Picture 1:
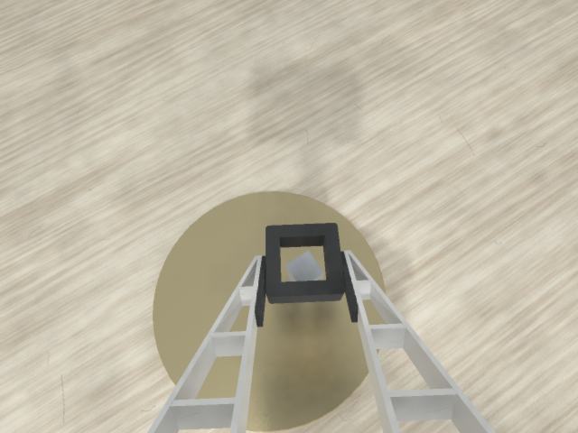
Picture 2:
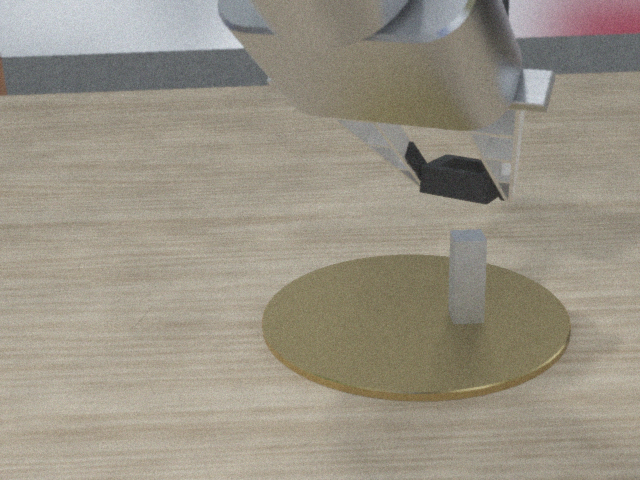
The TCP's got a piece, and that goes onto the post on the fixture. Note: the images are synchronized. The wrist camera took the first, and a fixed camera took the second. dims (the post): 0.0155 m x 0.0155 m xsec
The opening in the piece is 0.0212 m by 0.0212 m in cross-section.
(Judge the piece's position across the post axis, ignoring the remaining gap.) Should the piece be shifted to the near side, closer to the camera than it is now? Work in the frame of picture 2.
No
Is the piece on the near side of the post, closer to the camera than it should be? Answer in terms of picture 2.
Yes
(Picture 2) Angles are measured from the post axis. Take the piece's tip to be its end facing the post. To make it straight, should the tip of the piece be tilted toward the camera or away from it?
The tip should be tilted 5° away from the camera.
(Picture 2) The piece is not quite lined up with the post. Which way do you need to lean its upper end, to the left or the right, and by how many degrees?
To the left, 4°
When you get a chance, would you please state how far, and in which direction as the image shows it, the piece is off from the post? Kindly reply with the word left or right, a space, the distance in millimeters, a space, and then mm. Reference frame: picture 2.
left 2 mm
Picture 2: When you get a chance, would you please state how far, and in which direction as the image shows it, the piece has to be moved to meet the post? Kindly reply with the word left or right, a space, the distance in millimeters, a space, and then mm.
right 2 mm
